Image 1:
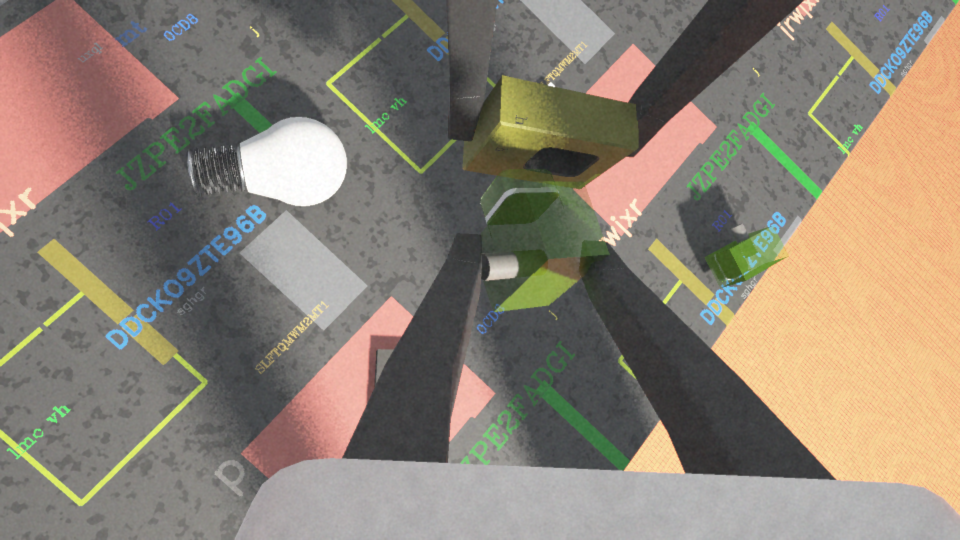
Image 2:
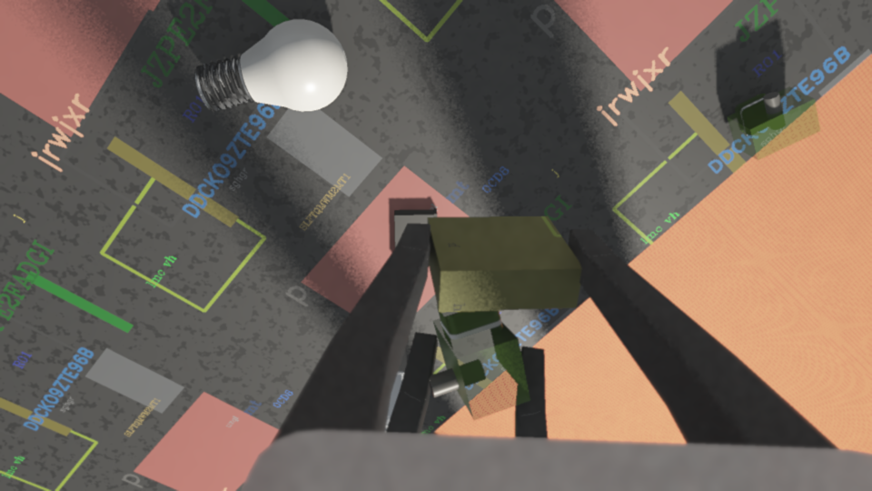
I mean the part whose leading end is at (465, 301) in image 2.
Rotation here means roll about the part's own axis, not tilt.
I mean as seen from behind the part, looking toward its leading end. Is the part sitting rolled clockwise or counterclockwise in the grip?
clockwise
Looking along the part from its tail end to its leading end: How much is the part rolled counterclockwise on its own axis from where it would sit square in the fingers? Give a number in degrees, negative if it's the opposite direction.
-22
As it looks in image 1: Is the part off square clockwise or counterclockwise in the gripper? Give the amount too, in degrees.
clockwise, 22°
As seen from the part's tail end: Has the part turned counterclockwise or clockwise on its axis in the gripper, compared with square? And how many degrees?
clockwise, 22°
